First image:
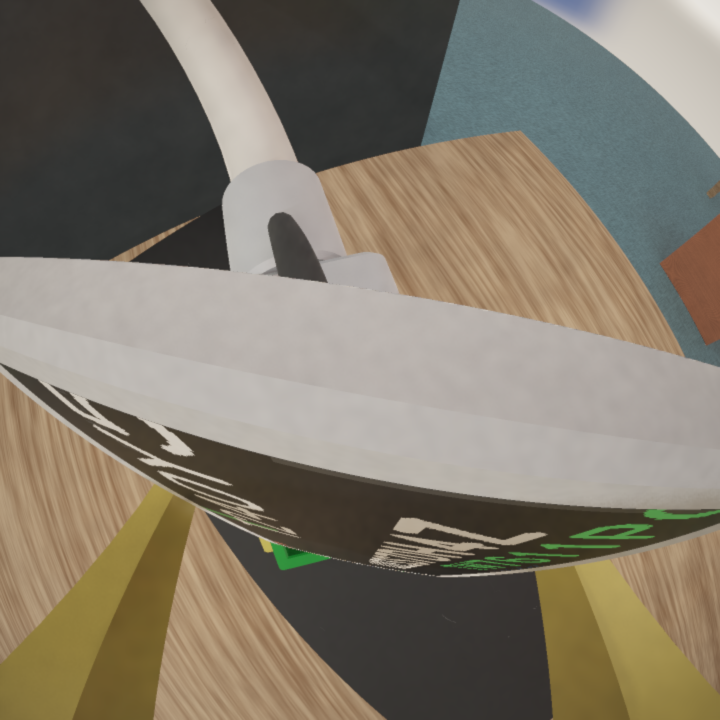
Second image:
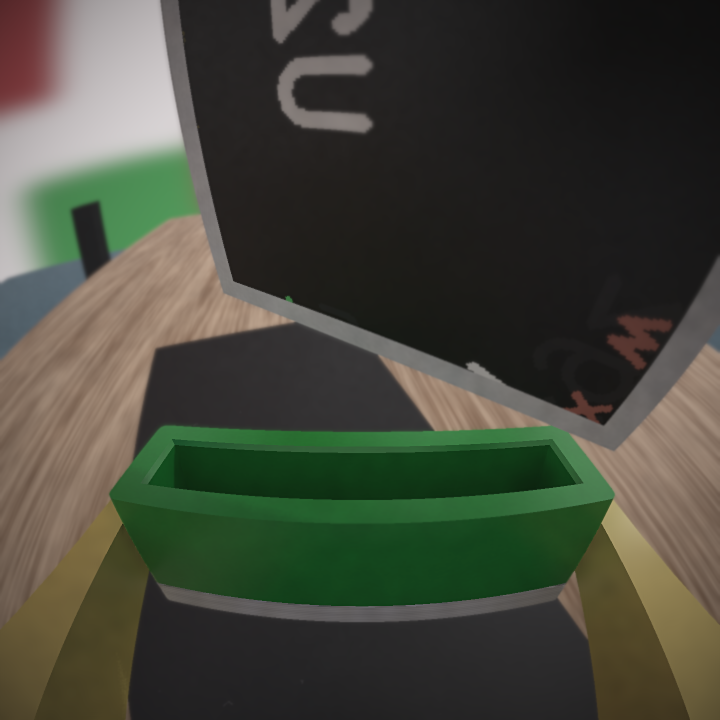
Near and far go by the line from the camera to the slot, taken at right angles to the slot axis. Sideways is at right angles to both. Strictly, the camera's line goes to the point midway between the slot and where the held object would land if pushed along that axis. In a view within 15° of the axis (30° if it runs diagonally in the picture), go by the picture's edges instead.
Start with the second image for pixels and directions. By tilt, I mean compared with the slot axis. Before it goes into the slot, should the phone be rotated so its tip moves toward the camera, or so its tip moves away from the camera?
It should be rotated so its tip moves toward the camera.

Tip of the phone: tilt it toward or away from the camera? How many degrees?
Toward, 26°

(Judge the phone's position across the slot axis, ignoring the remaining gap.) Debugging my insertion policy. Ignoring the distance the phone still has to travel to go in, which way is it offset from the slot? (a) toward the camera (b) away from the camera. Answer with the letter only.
b

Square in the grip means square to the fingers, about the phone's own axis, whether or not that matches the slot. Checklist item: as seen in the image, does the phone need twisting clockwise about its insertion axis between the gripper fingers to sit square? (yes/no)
No

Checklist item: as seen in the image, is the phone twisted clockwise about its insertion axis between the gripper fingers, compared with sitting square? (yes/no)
Yes

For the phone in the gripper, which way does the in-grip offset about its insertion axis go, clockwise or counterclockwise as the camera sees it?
clockwise

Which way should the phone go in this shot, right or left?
It should go left.

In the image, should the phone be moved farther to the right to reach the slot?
No

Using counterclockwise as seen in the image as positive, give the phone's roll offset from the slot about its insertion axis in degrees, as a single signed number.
-29
